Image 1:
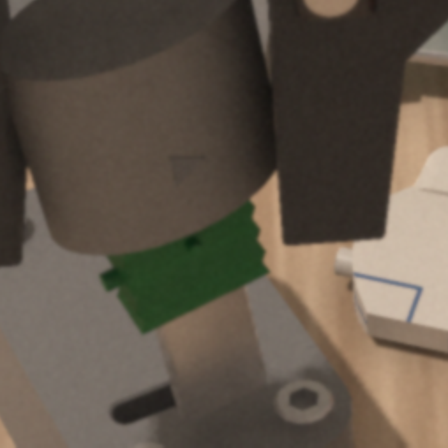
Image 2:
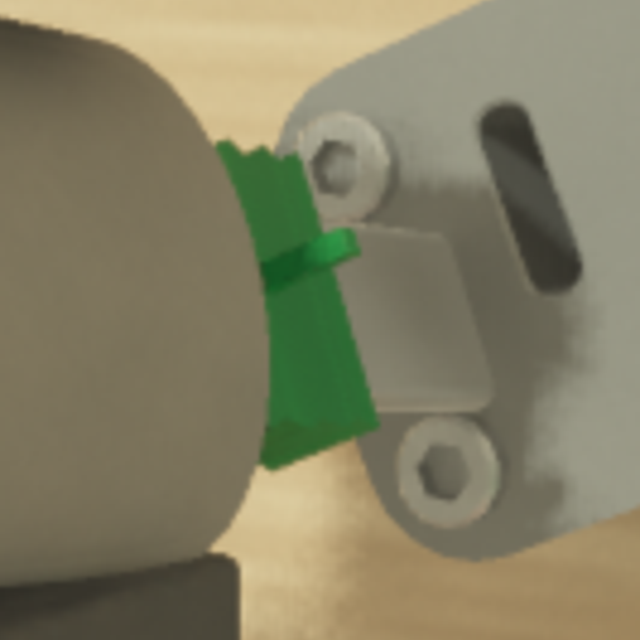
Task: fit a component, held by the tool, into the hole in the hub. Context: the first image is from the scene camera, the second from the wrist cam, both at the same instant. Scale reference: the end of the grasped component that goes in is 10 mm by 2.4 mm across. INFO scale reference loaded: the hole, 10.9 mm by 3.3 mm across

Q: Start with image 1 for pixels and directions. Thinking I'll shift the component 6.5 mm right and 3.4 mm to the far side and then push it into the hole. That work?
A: Not yet. That move goes the wrong way. Swing the component's back end 6.6° right and 2.8° to the far side, pivoting on its tip. Shift the component 6.5 mm left and 3.4 mm to the far side. Then slide it straight in.
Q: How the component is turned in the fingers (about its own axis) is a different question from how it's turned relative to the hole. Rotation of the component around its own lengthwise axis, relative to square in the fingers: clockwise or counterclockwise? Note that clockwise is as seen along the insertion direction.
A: counterclockwise
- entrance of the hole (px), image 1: [161, 397]
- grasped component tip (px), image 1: [224, 396]
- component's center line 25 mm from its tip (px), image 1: [179, 230]
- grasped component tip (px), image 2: [455, 322]
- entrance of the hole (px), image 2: [527, 199]
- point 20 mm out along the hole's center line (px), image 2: [356, 214]
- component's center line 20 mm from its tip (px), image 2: [254, 308]
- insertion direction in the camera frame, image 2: [0.34, 0.01, 0.94]
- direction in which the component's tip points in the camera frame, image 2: [0.39, 0.12, 0.91]
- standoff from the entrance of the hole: 2.5 mm
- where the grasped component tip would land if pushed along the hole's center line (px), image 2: [474, 319]
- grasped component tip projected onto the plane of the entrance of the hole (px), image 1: [225, 412]
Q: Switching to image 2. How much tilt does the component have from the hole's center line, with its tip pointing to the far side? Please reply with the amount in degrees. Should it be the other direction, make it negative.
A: -2.1
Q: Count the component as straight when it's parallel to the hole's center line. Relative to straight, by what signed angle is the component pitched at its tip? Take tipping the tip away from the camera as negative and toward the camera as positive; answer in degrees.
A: +2.1°
